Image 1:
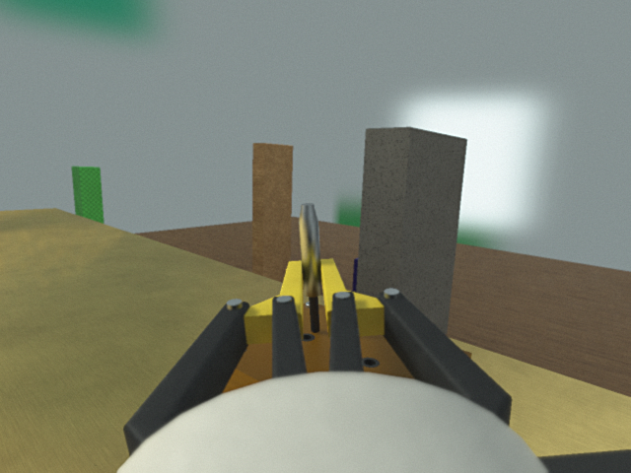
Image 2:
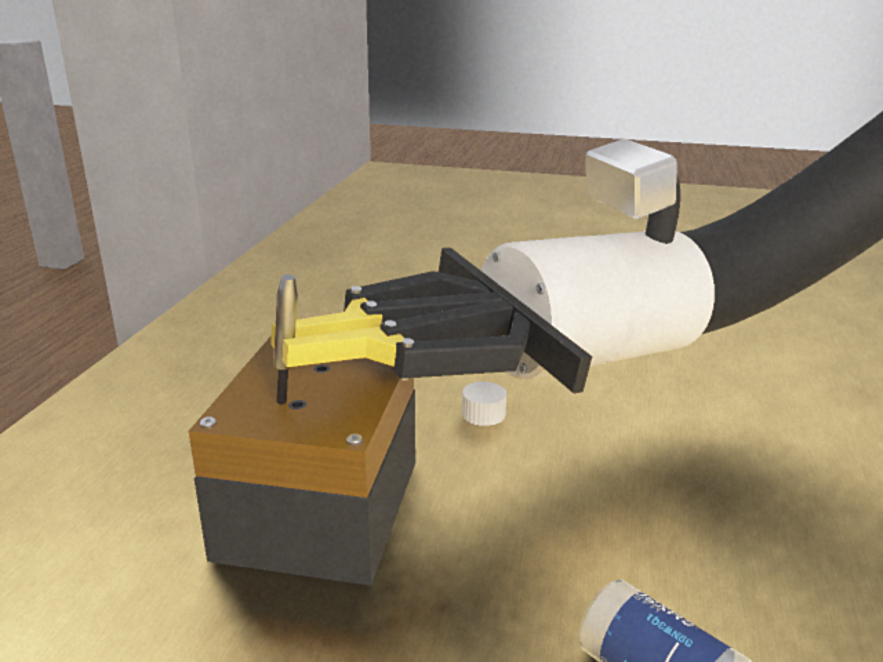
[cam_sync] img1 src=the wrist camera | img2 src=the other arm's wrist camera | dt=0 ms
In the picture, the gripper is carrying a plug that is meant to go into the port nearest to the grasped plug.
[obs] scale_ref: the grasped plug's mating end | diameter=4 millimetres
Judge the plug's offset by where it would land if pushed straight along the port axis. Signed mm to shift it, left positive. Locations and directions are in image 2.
-6.2 mm
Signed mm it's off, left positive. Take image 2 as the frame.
6.2 mm
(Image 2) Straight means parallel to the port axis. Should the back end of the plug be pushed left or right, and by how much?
Left, 6.8°
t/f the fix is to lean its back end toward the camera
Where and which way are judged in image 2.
false
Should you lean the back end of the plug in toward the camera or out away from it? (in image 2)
away
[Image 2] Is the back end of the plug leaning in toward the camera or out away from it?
toward
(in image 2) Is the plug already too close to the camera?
No
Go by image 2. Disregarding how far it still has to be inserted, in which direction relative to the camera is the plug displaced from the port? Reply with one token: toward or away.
away
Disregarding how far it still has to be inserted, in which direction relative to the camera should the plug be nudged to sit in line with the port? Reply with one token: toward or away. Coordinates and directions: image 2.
toward
